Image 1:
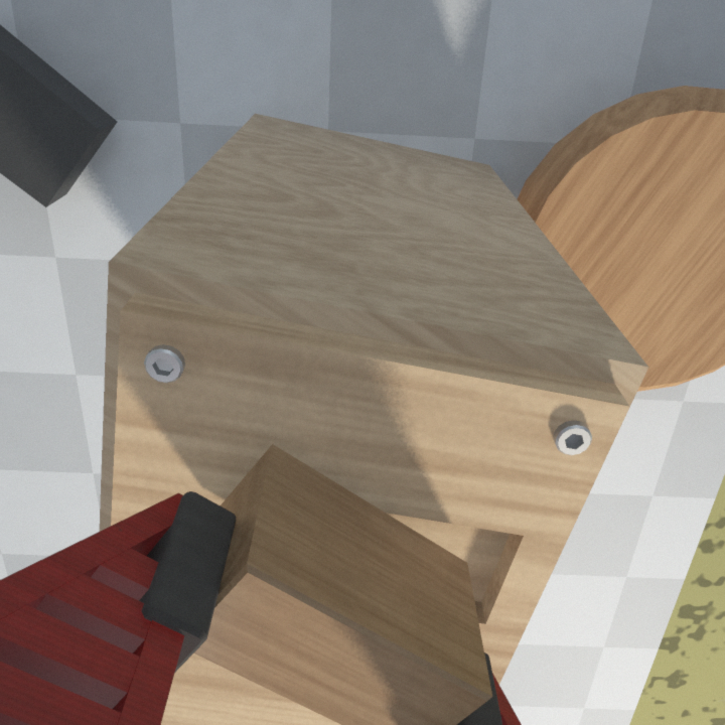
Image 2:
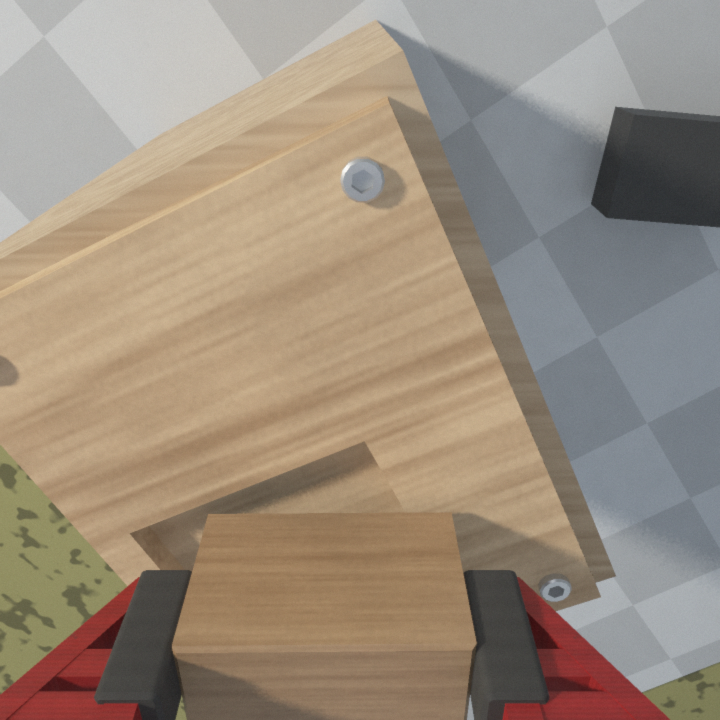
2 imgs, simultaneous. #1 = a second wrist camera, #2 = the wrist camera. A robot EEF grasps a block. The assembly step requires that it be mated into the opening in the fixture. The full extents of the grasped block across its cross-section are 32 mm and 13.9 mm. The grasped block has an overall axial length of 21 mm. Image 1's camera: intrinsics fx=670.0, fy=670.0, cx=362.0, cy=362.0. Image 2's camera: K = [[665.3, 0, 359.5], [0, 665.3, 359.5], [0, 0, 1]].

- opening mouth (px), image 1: (381, 562)
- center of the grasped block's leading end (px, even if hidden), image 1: (343, 536)
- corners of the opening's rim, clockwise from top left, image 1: (263, 492), (523, 535), (485, 624), (246, 588)
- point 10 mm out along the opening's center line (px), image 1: (383, 620)
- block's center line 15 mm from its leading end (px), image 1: (339, 627)
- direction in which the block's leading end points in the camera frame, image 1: [0.00, -0.46, 0.89]
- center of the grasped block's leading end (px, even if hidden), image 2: (331, 549)
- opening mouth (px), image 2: (274, 534)
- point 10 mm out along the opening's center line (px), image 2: (265, 591)
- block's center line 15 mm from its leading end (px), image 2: (327, 642)
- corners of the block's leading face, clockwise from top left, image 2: (213, 514), (447, 512), (441, 582), (222, 583)
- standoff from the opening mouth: 1.2 mm
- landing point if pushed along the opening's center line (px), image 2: (331, 542)
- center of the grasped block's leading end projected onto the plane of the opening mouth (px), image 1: (343, 530)
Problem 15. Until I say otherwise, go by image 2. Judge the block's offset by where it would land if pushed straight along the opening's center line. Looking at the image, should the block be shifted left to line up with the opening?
Yes
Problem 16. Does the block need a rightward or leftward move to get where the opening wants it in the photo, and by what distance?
Leftward, 7.9 mm
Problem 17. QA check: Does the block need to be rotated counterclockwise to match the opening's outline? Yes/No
Yes
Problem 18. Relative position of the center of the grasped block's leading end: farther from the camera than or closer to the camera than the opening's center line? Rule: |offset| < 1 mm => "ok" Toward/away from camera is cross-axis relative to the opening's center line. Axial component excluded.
ok
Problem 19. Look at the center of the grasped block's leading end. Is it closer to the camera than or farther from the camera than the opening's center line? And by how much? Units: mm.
0.6 mm farther
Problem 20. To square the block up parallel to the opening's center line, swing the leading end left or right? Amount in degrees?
0.5° right
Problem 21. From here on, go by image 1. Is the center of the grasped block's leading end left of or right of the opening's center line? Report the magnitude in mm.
5.3 mm left
